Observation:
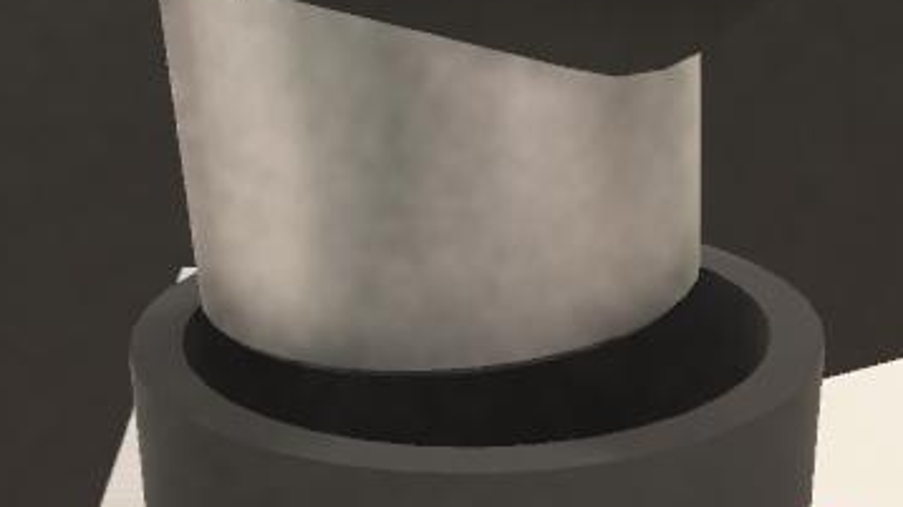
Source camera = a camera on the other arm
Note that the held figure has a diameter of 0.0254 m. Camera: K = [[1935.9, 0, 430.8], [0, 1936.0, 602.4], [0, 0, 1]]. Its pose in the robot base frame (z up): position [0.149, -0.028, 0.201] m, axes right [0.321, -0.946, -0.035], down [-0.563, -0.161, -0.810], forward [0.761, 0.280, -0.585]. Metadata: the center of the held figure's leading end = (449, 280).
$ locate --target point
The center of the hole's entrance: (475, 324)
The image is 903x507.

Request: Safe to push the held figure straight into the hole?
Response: Not yet. Swing the held figure's tail end 3° right, pivoting on its leading end. Move the held figure 2.5 mm to the near side. Then guide it straight in.
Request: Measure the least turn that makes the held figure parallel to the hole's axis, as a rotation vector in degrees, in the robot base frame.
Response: [3, 2, 0]
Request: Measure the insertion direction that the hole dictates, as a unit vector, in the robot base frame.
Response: [-0.11, -0.02, -0.99]
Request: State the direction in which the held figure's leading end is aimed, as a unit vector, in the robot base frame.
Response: [-0.08, -0.07, -0.99]
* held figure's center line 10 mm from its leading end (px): (435, 84)
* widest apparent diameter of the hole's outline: 589 px
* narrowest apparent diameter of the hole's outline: 216 px
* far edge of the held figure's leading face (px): (449, 203)
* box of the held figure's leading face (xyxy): [212, 202, 688, 376]
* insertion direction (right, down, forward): [0.02, 0.87, 0.49]
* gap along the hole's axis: 1.4 mm
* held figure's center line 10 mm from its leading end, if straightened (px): (446, 83)
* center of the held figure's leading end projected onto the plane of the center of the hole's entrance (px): (449, 306)
